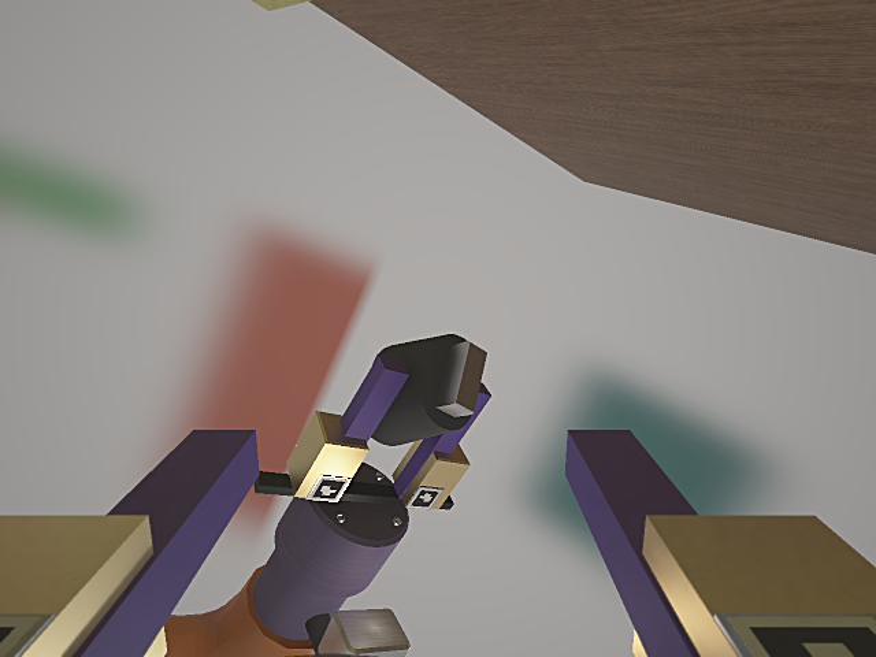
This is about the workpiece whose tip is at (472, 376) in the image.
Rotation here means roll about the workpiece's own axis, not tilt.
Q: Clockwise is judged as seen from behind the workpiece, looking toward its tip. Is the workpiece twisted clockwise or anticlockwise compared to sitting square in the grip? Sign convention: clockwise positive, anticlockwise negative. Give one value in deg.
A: -13
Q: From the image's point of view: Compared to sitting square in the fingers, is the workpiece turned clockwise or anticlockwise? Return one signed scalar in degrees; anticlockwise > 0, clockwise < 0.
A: -13
